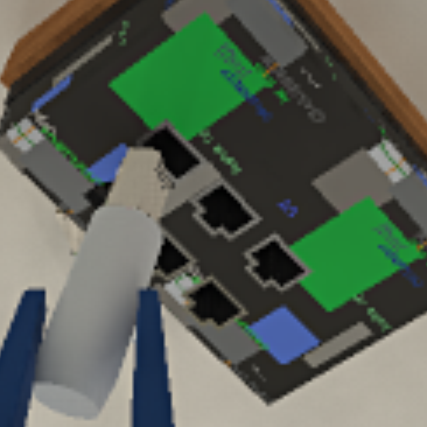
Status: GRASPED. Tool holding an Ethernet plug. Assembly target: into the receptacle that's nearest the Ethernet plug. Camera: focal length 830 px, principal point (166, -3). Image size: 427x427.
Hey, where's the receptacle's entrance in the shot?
(171, 153)
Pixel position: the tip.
(150, 165)
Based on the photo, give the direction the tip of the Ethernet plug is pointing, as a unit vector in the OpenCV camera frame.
[0.28, -0.65, 0.71]
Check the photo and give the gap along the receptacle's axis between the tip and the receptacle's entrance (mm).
4.6 mm
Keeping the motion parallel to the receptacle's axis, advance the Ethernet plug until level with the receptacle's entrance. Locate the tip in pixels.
(151, 153)
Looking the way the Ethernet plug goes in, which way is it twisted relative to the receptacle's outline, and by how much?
Clockwise, 29°
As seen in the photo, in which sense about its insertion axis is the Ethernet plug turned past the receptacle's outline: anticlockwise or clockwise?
clockwise
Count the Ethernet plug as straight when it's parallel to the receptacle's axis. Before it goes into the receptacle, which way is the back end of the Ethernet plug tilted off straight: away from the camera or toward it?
The back end is tilted 21° away from the camera.
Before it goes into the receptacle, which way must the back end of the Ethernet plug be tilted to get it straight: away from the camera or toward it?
The back end must be tilted 21° toward the camera.
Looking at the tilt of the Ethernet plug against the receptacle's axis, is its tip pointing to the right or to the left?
right
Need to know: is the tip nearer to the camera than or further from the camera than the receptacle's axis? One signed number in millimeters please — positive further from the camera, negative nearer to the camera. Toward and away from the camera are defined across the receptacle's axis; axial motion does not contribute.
0.3
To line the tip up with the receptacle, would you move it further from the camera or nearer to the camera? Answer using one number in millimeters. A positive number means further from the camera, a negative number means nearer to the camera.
-0.3
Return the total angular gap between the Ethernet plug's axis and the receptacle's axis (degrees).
25 degrees
